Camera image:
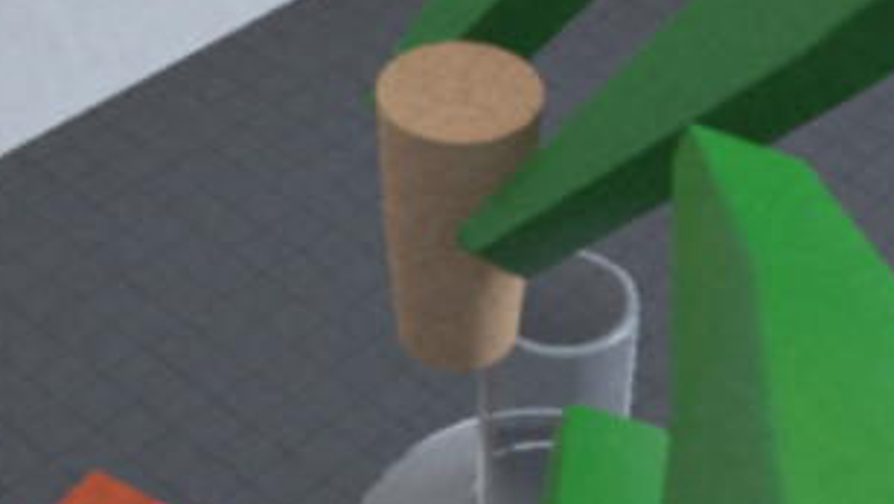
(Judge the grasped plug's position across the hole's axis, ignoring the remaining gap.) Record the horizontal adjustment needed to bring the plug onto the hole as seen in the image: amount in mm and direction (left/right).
13.7 mm right
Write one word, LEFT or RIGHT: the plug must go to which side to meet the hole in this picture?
RIGHT
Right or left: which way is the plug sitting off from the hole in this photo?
left
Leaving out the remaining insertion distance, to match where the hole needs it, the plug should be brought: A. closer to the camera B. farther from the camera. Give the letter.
B
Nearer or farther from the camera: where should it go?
farther
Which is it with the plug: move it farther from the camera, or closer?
Move it farther from the camera, 6.9 mm.
